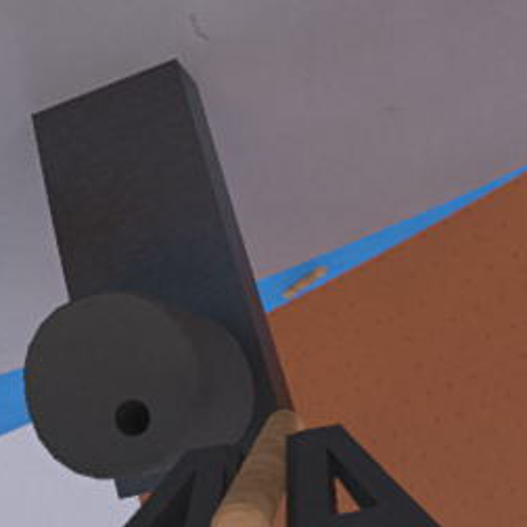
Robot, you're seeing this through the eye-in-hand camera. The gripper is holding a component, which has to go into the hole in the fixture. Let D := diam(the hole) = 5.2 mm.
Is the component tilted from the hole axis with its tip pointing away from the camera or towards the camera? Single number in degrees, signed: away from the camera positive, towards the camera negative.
4
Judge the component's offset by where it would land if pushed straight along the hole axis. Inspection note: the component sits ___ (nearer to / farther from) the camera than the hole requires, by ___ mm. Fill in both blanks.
Nearer to, 21 mm
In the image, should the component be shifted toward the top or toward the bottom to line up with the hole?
Toward the top
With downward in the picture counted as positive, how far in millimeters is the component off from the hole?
+3 mm
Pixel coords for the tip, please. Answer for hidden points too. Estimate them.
(285, 427)
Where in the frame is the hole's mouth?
(132, 417)
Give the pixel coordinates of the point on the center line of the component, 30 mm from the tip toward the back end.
(251, 505)
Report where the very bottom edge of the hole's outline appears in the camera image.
(133, 436)
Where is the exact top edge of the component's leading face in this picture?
(283, 413)
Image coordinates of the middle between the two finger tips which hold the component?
(266, 451)
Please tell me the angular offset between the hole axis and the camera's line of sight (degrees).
22 degrees
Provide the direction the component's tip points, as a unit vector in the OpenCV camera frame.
[0.15, 0.18, 0.97]
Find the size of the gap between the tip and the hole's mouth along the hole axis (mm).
2 mm
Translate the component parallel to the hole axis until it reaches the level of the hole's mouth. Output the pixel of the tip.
(288, 427)
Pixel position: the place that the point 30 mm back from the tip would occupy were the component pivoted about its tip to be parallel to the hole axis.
(221, 436)
